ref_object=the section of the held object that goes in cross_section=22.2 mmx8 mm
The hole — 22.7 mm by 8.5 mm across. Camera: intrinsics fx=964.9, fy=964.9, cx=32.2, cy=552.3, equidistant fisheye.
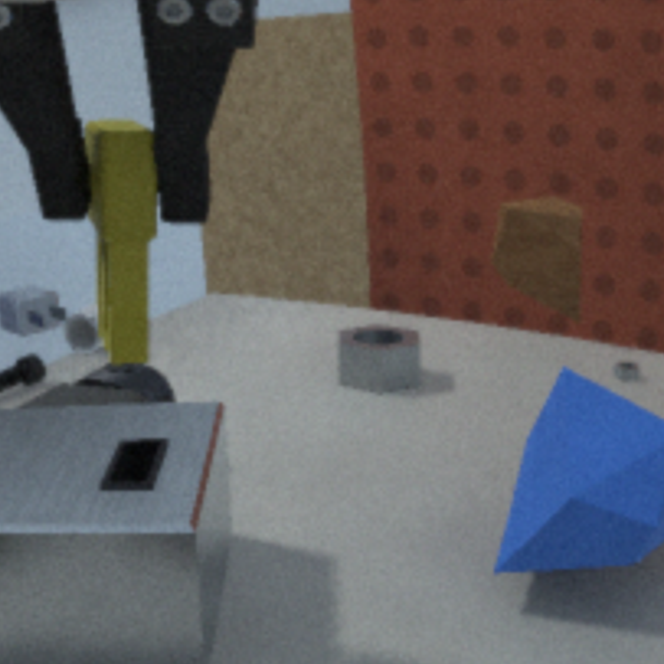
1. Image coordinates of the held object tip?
(122, 348)
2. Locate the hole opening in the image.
(135, 460)
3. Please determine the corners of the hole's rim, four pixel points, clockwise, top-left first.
(125, 441), (161, 441), (146, 481), (107, 482)
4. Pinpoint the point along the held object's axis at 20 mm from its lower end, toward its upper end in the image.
(121, 258)
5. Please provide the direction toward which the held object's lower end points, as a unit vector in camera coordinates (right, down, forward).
[0.05, 0.86, 0.51]
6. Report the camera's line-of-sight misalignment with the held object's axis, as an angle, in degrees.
71
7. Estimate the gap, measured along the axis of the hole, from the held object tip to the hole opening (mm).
25.6
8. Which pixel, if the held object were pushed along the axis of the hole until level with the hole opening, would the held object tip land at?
(134, 456)
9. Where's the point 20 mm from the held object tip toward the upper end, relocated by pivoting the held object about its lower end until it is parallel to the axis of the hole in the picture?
(112, 258)
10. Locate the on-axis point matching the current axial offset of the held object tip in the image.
(123, 351)
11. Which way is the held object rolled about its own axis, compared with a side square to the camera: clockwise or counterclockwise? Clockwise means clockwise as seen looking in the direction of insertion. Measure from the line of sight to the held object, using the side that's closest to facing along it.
counterclockwise
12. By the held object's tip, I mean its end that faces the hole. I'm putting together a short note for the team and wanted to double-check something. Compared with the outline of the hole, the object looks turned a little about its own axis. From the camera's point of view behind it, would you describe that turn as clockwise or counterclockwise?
Counterclockwise
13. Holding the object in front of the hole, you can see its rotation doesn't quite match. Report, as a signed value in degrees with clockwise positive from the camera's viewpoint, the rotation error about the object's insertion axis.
-19 degrees
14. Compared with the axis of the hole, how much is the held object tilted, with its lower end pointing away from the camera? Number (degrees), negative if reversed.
2
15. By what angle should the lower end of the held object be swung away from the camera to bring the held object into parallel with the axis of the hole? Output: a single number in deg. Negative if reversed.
-2
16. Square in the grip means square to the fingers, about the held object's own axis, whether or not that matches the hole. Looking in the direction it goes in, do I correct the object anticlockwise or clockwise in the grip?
clockwise
